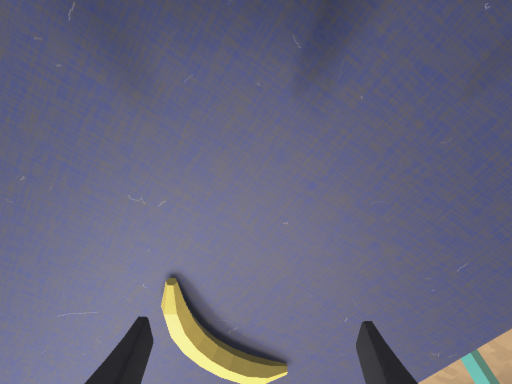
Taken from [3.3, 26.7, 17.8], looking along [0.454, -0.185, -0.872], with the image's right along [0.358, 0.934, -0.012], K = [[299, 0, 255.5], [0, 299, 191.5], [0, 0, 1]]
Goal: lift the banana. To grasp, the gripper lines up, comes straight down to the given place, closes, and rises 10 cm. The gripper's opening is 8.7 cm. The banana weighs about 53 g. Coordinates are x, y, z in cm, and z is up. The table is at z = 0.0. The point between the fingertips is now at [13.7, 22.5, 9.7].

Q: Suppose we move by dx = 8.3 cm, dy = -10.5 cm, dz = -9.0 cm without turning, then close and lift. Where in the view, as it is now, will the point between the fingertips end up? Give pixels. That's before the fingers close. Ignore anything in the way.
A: [178, 322]

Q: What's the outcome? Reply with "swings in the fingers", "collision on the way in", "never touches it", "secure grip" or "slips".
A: secure grip

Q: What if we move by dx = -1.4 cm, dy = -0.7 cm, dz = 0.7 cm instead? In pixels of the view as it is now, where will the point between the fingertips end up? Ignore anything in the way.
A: [223, 328]

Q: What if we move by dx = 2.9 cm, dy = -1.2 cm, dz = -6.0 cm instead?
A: [254, 279]

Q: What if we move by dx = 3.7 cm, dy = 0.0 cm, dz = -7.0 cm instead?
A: [275, 271]

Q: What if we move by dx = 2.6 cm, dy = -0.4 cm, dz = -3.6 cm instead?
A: [265, 304]
